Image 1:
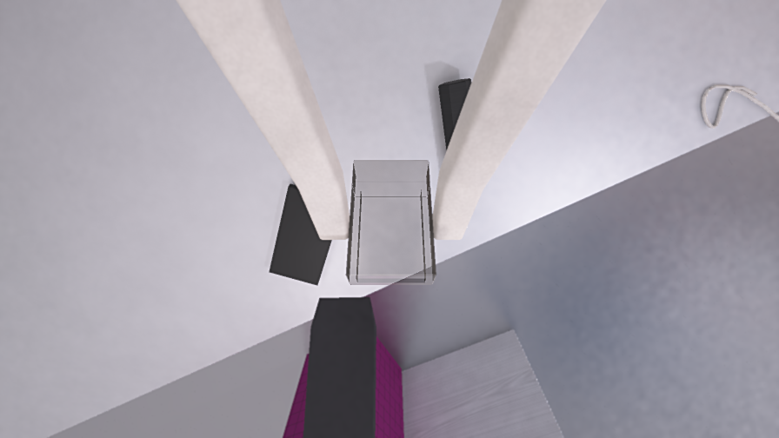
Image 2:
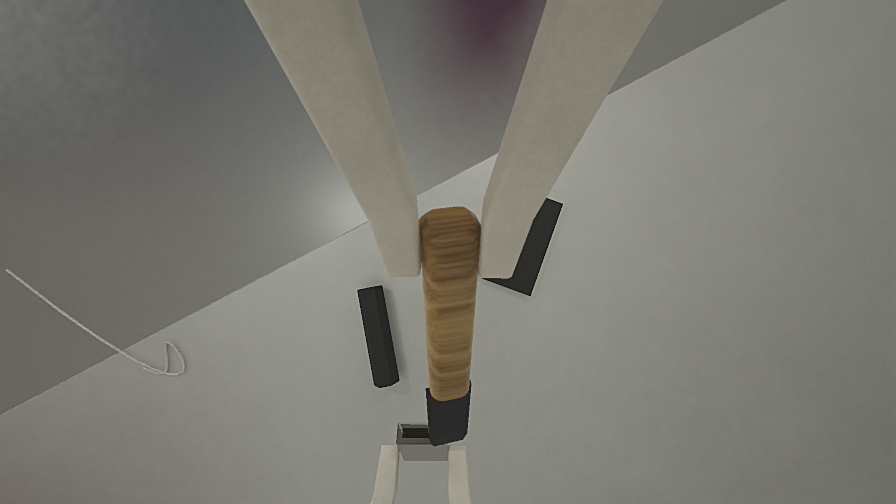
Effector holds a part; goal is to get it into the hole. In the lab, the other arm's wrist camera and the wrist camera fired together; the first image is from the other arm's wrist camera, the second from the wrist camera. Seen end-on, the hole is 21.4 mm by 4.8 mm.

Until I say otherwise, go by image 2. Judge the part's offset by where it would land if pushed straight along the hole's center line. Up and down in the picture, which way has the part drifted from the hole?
Down
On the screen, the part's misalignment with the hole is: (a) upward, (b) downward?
(b) downward
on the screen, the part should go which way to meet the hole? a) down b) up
b
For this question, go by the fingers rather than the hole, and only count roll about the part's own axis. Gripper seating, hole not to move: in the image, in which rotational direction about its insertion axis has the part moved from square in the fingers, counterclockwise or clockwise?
Counterclockwise
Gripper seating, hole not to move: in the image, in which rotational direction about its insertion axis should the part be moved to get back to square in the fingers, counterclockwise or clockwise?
Clockwise
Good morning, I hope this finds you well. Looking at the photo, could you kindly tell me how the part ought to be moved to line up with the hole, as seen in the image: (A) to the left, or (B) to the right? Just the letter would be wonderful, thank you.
A
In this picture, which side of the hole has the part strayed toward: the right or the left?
It has strayed toward the right.
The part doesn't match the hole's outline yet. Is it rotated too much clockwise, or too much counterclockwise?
It's rotated too much counterclockwise.
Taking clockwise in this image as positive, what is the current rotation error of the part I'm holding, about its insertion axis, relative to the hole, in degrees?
-13.1°
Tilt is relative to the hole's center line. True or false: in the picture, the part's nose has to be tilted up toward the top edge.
True
